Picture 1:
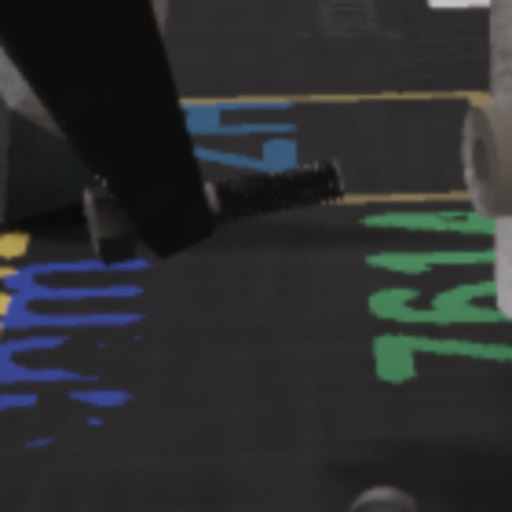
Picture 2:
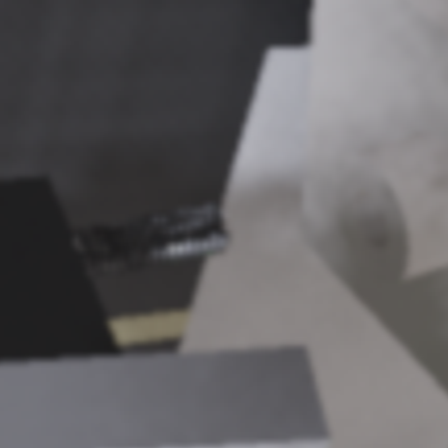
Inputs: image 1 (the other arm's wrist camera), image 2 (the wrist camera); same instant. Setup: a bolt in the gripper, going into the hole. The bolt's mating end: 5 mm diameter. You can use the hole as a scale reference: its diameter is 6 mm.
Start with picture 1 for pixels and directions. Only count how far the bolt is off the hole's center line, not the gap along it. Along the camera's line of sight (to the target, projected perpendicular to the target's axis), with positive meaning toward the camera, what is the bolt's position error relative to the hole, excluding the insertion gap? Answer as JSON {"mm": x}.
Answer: {"mm": -4.2}
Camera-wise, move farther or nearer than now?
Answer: Nearer
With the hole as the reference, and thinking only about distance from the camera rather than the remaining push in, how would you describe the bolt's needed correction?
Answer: Closer to the camera
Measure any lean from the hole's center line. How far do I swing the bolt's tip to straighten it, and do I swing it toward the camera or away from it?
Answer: 5°, away from the camera
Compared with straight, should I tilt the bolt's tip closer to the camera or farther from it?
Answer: Farther from the camera.
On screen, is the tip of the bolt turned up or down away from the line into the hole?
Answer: up
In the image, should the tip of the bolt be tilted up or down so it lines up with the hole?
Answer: down
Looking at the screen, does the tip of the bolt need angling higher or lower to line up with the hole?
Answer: Lower
